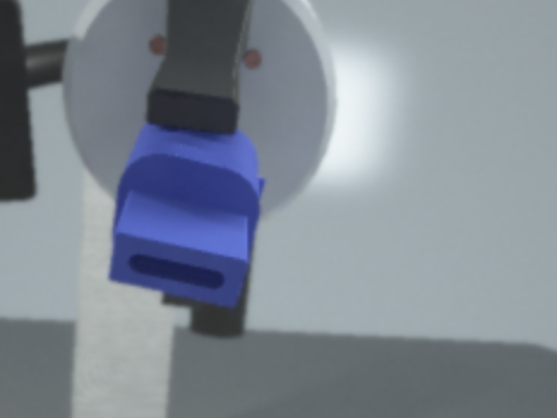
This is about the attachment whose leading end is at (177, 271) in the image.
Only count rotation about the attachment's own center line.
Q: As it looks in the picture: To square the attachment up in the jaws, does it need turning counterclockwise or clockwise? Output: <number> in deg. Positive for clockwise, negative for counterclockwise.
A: -6.2
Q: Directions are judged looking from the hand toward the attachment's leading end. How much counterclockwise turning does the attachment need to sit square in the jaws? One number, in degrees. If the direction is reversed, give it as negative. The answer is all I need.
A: -6.2
